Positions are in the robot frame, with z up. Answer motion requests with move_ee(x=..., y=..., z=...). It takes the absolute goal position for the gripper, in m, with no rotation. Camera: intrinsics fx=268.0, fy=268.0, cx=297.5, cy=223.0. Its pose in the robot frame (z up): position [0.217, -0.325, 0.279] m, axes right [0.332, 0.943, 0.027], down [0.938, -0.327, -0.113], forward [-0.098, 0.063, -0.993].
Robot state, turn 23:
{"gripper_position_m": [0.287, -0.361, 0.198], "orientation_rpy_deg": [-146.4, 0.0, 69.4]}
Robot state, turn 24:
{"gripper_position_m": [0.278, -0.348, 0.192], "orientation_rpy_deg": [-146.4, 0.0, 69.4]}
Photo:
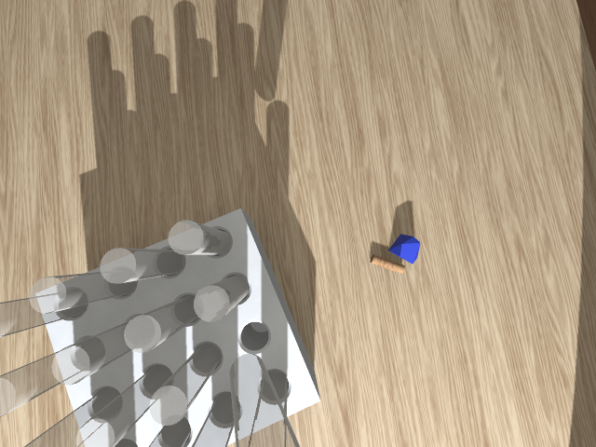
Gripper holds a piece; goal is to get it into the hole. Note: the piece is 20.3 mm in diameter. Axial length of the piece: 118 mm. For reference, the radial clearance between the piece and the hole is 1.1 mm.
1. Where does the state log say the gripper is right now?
[0.278, -0.348, 0.192]
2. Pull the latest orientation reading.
[-146.4, 0.0, 69.4]
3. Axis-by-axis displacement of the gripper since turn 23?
[-0.009, 0.013, -0.006]
